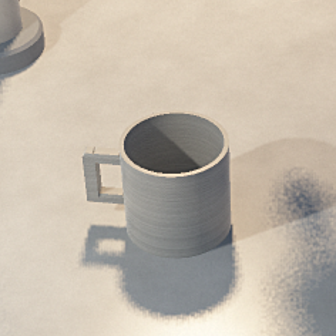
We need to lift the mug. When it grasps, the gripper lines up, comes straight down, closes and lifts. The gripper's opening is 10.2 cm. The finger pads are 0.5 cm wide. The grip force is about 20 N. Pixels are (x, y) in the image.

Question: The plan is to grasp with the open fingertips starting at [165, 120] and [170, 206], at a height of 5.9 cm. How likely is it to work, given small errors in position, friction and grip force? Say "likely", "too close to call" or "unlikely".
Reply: likely
